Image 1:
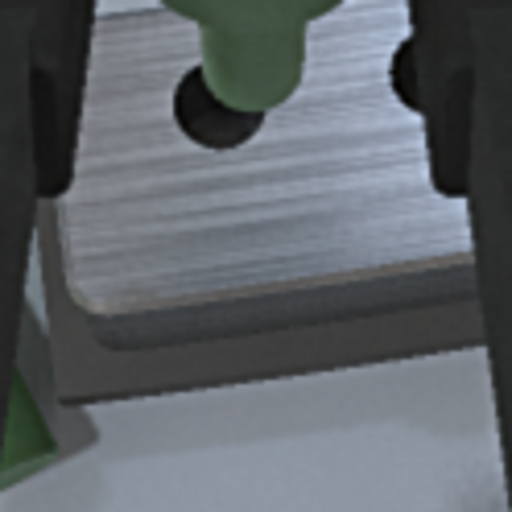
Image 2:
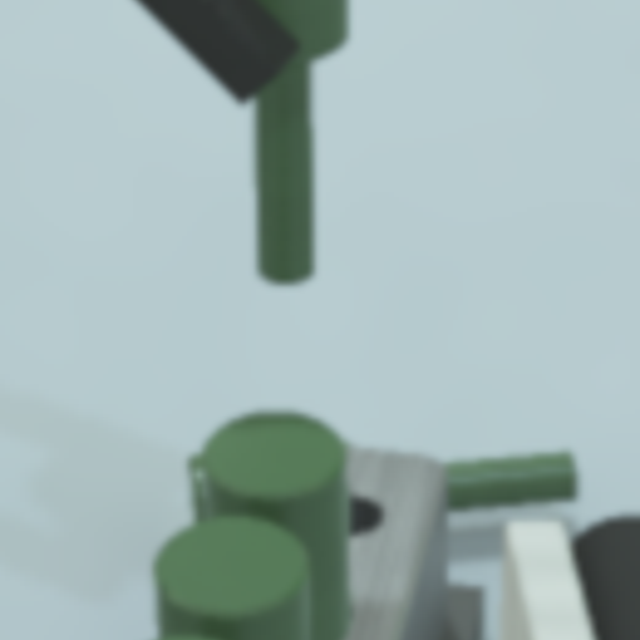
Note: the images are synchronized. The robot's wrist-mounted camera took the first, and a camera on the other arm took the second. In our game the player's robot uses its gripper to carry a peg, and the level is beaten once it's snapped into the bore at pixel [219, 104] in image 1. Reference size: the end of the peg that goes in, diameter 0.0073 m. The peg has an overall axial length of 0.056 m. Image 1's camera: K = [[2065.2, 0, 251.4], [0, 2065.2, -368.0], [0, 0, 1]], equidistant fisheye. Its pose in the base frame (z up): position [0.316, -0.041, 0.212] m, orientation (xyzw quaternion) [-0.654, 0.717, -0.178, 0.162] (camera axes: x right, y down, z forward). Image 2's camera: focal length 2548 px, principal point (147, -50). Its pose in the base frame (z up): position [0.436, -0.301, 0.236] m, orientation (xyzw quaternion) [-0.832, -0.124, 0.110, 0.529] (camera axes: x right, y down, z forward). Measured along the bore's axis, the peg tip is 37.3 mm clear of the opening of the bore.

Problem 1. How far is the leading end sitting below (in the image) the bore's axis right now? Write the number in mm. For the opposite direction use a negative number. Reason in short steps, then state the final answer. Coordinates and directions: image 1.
Leading end at (253, 63), bore at (219, 104)
Gap along the axis ≈ 37.3 mm
Pushed straight in, it lands at (253, 178)
Its miss has a component of 73.8 px toward the bottom of the picture
Scale that way ≈ 10.84 px/mm
Offset = 73.8 / 10.84 = 6.8 mm
Answer: 6.8

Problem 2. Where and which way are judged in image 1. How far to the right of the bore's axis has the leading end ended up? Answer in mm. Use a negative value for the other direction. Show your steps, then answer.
Leading end at (253, 63), bore at (219, 104)
Gap along the axis ≈ 37.3 mm
Pushed straight in, it lands at (253, 178)
Its miss has a component of 33.6 px to the right
Scale that way ≈ 11.28 px/mm
Offset = 33.6 / 11.28 = 3.0 mm
Answer: 3.0

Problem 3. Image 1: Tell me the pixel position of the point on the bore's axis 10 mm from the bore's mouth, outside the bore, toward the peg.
(218, 74)

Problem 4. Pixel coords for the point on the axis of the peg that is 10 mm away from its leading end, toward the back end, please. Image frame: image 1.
(253, 20)

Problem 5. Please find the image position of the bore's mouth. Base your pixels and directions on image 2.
(352, 515)

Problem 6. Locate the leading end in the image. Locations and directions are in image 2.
(286, 269)

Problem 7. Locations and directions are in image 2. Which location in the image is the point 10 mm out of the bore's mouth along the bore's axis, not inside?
(351, 451)

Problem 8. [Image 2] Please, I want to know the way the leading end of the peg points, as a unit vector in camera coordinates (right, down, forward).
[0.04, 0.91, 0.42]

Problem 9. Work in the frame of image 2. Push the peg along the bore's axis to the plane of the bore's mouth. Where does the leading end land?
(294, 517)

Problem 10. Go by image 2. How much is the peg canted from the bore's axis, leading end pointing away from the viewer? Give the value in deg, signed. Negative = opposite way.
0
